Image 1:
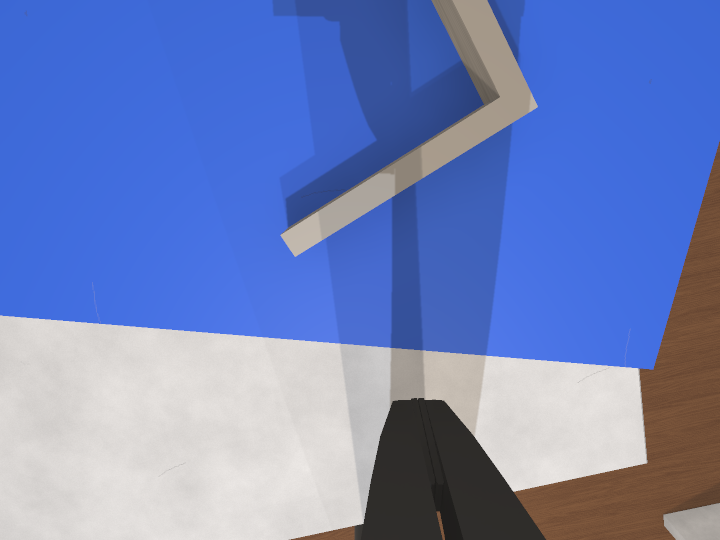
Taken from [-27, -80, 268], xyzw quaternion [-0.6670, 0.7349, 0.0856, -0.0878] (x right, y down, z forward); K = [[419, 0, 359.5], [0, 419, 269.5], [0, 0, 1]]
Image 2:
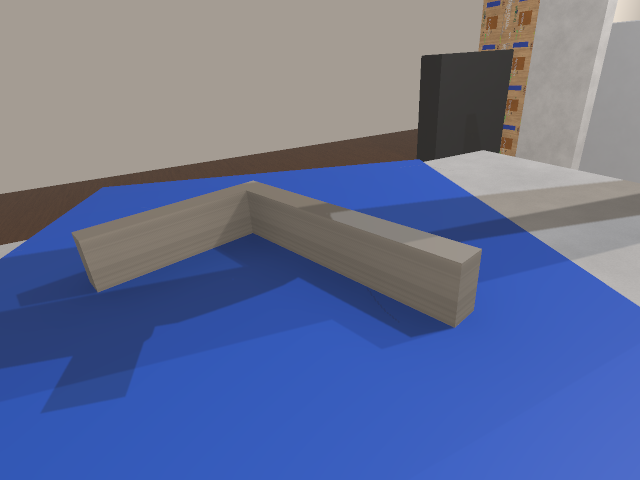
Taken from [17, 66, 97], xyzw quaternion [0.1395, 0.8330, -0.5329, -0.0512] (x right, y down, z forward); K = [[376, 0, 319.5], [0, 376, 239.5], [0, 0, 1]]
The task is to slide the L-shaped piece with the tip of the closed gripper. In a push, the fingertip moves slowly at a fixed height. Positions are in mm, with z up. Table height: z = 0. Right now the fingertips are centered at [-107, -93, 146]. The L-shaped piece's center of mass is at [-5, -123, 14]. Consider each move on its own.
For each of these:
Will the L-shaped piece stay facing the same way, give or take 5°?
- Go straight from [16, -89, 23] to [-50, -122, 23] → No
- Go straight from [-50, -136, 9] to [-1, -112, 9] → No
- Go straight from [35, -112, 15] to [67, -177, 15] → No
